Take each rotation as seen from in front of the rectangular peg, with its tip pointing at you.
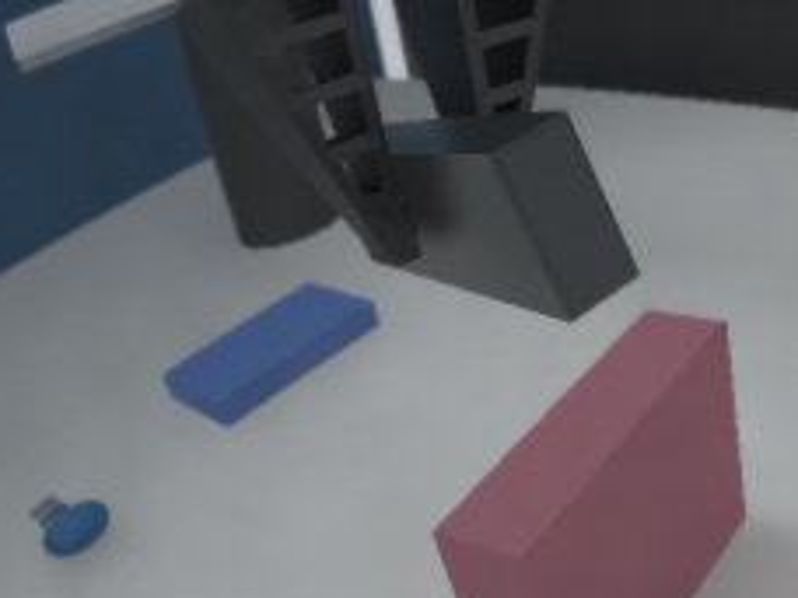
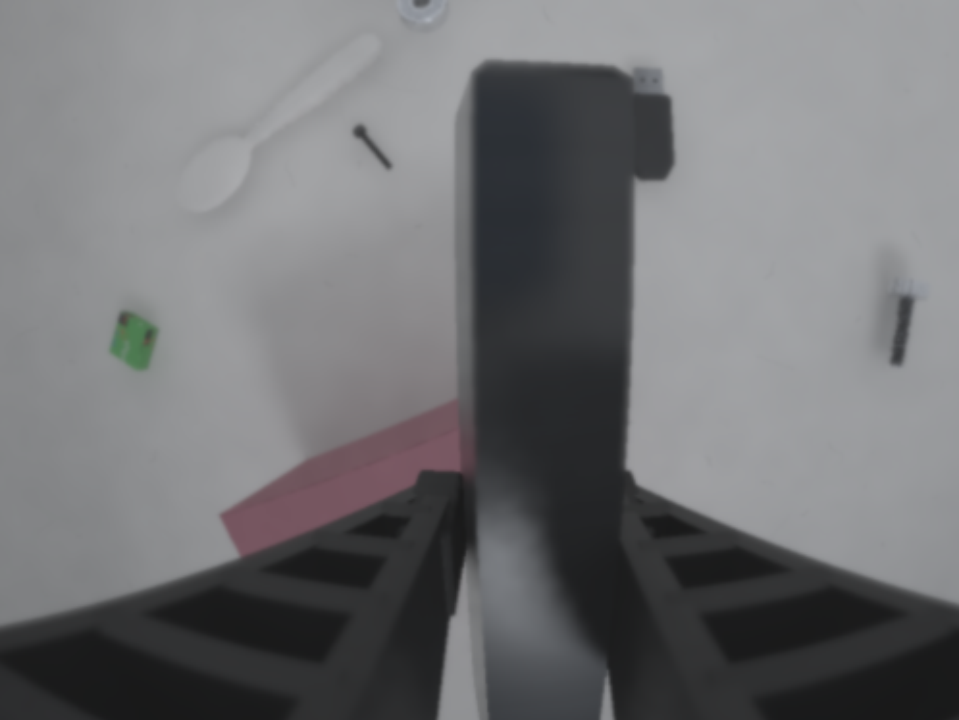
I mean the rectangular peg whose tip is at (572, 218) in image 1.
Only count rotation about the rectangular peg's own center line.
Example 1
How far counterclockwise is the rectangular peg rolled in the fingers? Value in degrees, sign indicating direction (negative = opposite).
10
